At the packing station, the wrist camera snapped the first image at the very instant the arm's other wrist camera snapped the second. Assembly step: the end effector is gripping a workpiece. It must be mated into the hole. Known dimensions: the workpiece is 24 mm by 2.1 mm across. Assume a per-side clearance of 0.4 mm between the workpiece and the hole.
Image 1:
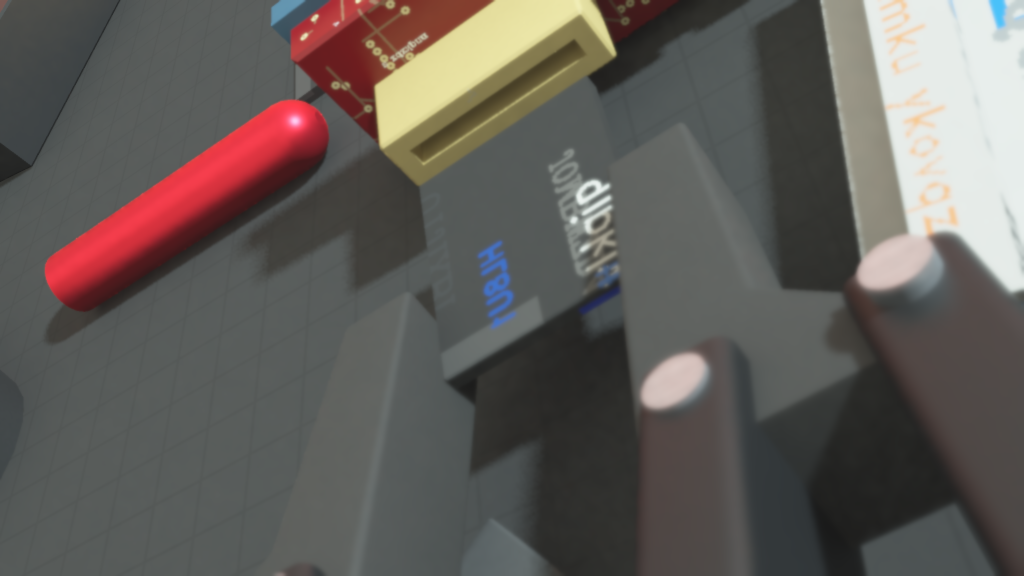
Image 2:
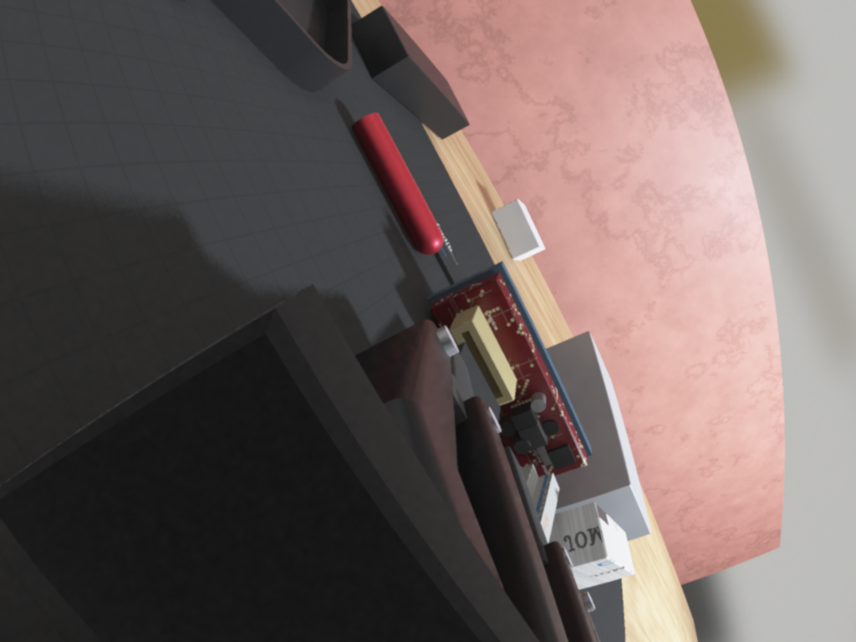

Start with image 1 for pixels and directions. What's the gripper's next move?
It's lined up and straight, so push it straight in.
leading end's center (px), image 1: [505, 136]
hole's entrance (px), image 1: [496, 103]
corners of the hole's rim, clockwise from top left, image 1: [409, 150], [574, 38], [587, 55], [423, 164]
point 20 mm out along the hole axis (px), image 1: [519, 205]
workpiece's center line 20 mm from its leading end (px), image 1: [530, 247]
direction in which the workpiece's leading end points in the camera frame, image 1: [-0.14, -0.67, 0.73]
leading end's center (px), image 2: [480, 376]
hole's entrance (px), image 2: [482, 365]
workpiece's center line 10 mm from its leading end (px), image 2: [475, 392]
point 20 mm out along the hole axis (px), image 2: [473, 396]
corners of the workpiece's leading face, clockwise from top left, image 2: [458, 344], [465, 341], [500, 407], [494, 409]
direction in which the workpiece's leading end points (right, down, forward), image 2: [0.22, -0.34, 0.91]
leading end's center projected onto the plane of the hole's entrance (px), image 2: [483, 366]
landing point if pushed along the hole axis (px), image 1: [497, 102]
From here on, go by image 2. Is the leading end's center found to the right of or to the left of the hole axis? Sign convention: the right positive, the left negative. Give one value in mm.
0
